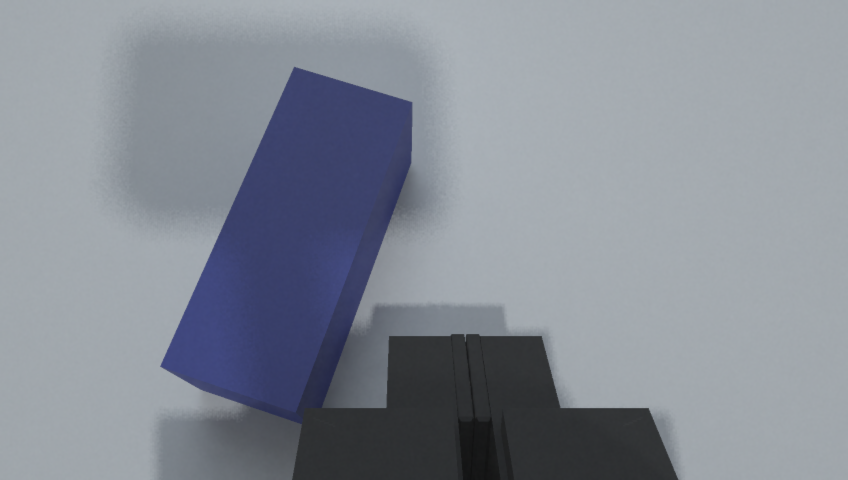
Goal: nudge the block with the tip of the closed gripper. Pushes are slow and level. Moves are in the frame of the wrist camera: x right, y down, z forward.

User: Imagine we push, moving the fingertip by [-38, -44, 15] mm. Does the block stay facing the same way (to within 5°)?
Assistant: No

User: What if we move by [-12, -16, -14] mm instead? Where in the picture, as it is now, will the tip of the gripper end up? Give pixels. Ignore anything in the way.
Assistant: [389, 292]
